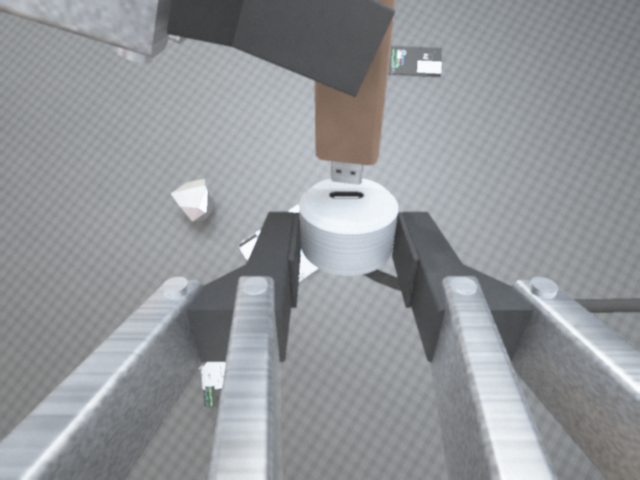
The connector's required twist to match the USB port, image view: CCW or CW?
CCW
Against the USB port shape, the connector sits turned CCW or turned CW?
CW
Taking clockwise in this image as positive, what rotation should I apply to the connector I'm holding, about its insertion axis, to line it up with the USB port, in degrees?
-14°
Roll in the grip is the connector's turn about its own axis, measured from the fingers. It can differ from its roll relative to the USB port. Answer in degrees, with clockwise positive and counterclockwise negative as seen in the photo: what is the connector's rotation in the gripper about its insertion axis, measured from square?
+19°
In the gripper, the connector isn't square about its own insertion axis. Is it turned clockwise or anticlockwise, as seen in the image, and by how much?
clockwise, 19°
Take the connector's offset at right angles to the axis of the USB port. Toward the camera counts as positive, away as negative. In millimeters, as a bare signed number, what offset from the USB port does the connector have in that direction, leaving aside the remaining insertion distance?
3
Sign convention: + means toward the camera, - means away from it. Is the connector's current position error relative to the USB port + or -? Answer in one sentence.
The error is +.
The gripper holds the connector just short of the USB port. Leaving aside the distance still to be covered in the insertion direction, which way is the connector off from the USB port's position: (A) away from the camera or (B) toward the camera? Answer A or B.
B
